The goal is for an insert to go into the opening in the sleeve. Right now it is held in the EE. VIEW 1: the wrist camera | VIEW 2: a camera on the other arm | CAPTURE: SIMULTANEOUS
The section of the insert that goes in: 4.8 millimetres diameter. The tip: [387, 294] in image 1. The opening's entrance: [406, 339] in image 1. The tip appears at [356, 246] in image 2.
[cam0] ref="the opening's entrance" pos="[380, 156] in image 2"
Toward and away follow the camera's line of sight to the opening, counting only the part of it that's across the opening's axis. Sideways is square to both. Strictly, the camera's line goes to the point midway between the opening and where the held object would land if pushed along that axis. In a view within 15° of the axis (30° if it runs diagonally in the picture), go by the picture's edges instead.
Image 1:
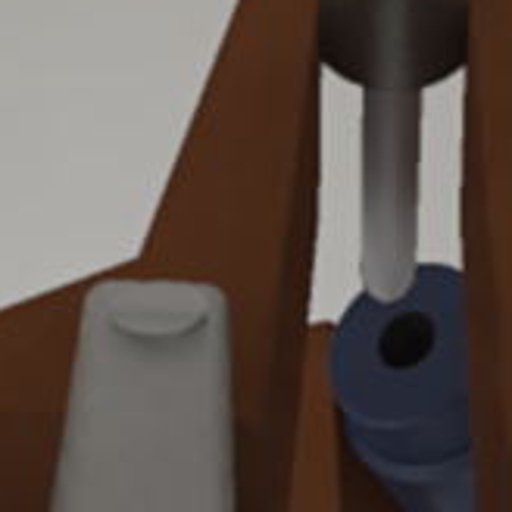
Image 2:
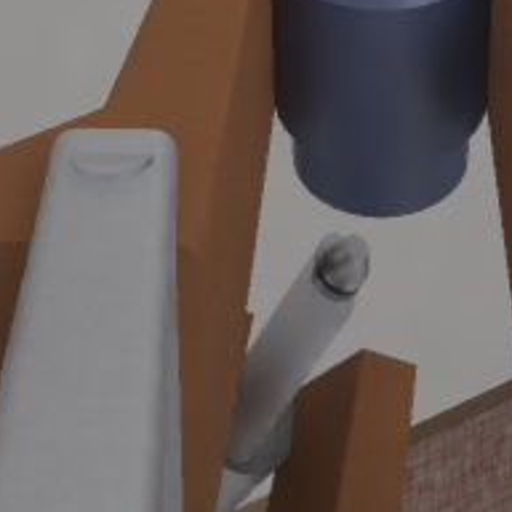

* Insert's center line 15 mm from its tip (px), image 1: [390, 165]

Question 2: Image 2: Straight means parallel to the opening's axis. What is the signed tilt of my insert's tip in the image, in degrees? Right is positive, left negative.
24°

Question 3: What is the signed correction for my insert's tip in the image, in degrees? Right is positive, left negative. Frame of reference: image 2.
-24°

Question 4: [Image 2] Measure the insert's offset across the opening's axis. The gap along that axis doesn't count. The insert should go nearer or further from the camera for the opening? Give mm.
Further, 2 mm.

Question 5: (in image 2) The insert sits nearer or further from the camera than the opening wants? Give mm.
Nearer, 2 mm.
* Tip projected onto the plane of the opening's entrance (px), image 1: [429, 350]
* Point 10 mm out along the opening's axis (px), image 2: [380, 240]
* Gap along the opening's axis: 9 mm
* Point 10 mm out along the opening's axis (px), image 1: [360, 279]

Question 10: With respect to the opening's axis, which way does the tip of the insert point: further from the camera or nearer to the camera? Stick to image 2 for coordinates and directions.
Nearer

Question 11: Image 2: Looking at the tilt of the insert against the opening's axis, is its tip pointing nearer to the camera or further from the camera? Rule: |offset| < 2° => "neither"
Nearer
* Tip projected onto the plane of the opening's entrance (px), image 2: [356, 168]
